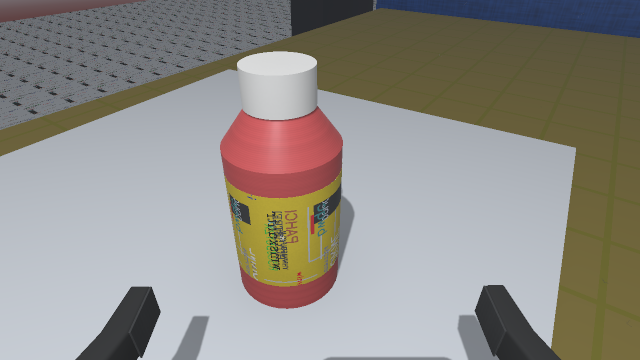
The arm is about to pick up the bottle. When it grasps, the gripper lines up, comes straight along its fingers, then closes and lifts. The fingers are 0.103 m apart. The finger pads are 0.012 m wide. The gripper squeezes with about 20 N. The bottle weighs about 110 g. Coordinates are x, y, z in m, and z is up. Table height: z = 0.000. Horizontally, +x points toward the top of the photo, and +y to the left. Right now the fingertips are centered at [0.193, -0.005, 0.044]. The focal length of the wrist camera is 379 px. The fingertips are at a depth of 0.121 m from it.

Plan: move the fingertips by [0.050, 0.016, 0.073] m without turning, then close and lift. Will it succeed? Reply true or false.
false

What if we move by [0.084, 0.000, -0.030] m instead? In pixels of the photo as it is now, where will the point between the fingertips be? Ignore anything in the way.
[318, 208]

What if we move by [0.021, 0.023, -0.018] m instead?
[259, 285]
